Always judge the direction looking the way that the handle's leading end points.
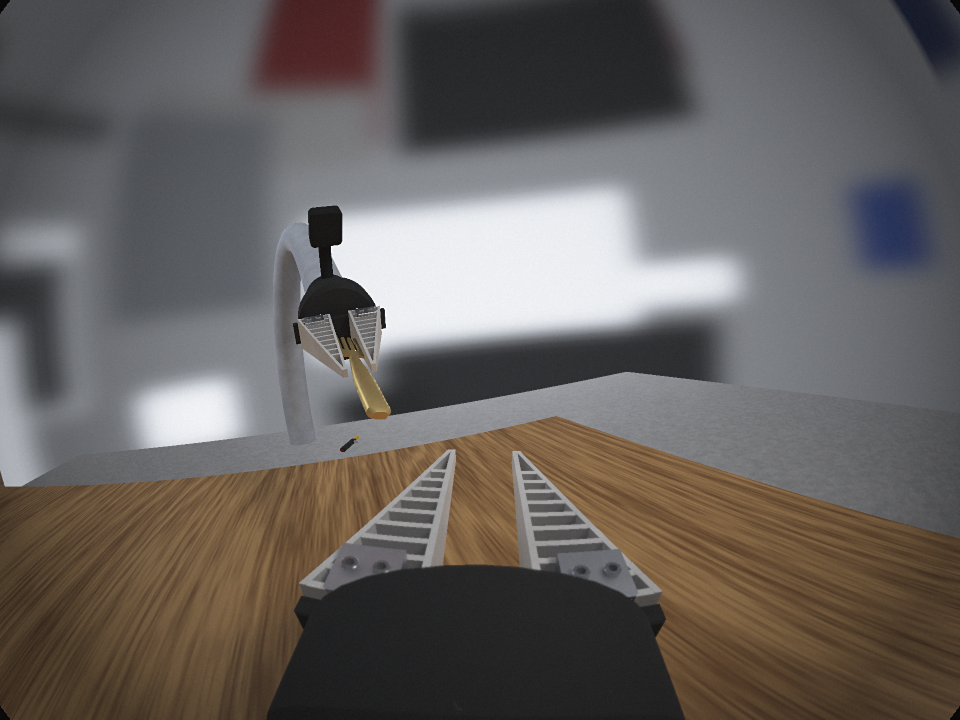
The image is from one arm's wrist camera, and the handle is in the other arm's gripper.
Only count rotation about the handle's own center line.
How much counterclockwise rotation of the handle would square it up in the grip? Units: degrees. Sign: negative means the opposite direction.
-17
